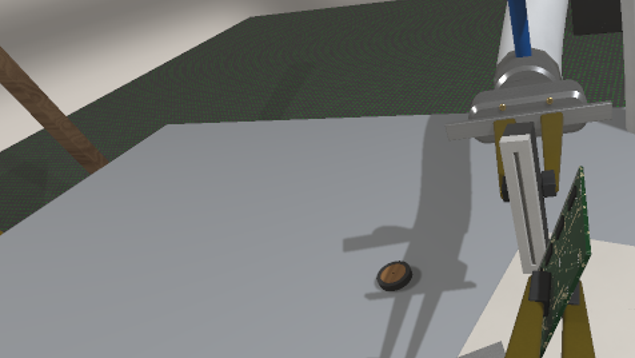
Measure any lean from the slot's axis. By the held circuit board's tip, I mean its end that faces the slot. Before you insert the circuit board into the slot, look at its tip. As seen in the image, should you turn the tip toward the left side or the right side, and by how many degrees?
The right side, 3 degrees
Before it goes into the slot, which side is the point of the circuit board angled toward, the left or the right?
It's angled toward the left.
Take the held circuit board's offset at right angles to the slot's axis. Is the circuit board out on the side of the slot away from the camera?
No
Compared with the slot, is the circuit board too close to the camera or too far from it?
Too close
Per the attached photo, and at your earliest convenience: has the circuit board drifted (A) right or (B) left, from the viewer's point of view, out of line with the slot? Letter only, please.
A
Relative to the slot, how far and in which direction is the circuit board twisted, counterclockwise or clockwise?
It's twisted 25° clockwise.
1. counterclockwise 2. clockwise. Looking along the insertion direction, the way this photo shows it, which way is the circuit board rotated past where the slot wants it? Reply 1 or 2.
2
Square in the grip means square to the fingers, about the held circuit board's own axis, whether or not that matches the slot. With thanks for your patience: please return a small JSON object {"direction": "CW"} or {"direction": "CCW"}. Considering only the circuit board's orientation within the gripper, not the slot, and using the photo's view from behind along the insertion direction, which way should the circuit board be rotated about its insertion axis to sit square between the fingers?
{"direction": "CCW"}
